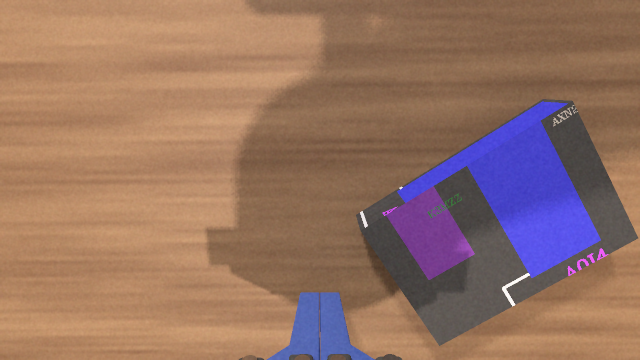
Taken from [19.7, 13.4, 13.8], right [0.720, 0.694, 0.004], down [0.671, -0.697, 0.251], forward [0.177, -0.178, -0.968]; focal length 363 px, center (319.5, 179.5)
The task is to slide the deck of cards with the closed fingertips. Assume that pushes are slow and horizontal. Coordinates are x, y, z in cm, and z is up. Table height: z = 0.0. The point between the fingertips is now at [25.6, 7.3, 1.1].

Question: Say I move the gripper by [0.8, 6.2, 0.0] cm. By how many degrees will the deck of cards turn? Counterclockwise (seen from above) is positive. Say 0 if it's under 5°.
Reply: -21

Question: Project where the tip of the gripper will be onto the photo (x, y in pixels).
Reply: [449, 213]

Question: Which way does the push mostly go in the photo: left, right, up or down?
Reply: right
